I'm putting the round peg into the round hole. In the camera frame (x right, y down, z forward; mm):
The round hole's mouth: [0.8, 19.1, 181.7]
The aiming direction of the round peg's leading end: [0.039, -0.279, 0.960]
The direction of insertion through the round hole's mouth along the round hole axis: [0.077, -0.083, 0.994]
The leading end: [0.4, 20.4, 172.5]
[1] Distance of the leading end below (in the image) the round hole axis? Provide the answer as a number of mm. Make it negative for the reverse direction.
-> 0
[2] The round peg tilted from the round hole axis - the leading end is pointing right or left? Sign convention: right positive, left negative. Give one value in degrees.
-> -2
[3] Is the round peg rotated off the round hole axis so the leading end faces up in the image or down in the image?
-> up
